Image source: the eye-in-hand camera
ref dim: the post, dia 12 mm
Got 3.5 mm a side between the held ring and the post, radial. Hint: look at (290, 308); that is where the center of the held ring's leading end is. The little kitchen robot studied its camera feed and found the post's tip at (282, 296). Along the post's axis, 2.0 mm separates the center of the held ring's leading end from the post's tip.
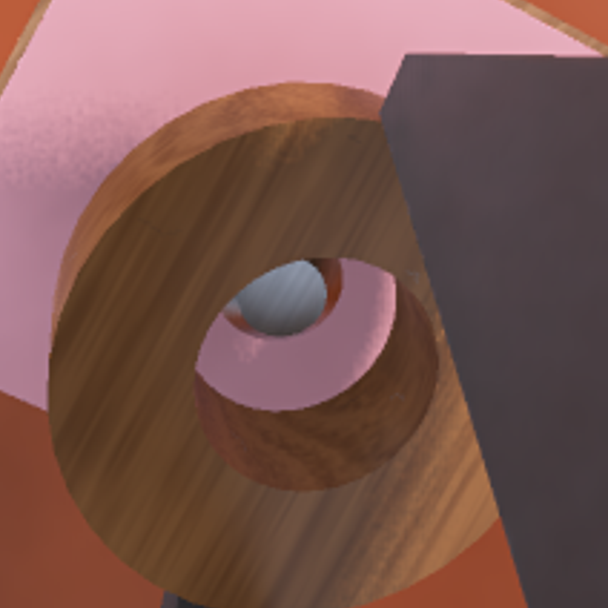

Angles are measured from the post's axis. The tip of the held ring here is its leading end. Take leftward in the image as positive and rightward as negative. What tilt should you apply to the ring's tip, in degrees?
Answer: -5°
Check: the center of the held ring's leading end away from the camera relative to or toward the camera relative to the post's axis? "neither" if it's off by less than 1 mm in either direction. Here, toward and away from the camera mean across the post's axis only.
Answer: neither
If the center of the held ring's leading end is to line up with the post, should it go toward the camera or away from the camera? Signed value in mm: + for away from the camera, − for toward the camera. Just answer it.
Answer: 0
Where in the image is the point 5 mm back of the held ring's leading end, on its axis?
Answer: (306, 348)
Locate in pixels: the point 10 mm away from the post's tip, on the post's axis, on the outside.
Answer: (306, 385)
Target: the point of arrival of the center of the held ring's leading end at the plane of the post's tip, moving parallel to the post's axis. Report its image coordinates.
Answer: (285, 293)
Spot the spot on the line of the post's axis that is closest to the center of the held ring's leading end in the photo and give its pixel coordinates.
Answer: (286, 311)
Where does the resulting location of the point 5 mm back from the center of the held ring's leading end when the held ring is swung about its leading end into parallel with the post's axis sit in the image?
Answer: (302, 351)
